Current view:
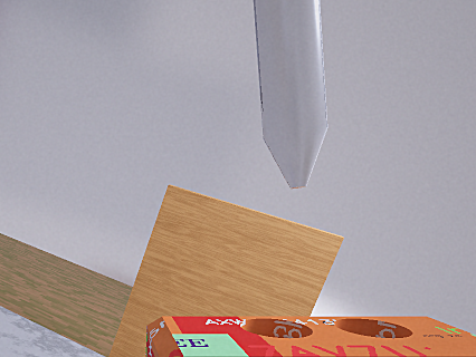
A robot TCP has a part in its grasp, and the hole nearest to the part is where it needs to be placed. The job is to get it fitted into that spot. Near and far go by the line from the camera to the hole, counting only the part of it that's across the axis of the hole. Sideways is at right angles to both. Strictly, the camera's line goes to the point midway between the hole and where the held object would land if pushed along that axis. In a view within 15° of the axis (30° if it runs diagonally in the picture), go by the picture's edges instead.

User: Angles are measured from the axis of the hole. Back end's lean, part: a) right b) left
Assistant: b
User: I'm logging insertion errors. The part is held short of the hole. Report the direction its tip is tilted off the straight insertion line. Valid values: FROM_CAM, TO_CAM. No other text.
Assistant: TO_CAM
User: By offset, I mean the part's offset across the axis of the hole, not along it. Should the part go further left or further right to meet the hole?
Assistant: left
